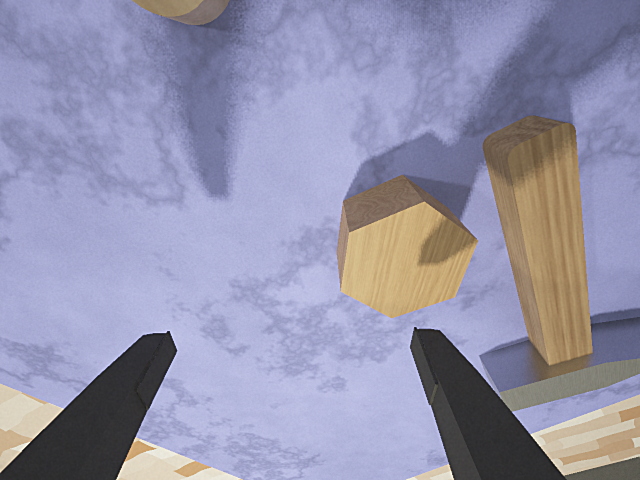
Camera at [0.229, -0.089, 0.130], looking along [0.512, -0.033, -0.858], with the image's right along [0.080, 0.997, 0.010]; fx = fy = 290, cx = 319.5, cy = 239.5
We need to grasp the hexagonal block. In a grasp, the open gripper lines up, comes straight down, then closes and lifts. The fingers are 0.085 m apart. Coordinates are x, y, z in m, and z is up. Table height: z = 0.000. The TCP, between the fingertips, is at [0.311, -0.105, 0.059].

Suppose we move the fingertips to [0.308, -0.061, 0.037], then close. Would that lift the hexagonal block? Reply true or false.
false

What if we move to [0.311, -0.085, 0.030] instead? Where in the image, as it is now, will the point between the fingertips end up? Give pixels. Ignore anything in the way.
[342, 283]

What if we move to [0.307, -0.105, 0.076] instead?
[287, 373]

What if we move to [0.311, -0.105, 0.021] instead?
[298, 273]

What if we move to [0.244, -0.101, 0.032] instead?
[285, 125]

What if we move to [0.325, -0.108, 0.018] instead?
[297, 292]

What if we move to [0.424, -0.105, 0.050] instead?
[318, 456]

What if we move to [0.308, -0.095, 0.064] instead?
[319, 341]

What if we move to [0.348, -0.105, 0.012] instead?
[307, 315]
